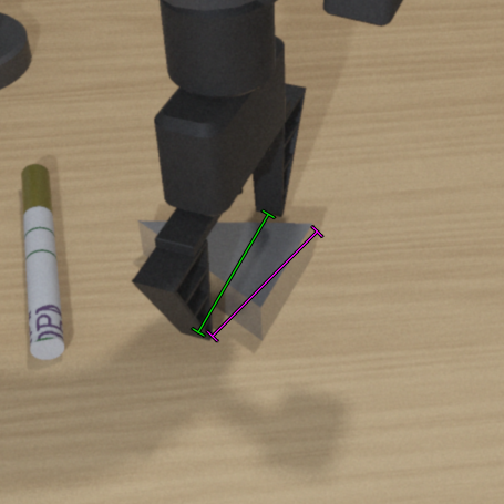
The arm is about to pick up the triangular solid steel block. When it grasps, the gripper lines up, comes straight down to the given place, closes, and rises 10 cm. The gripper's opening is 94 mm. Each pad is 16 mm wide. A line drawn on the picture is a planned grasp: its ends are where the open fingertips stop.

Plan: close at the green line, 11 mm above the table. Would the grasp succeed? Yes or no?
Yes
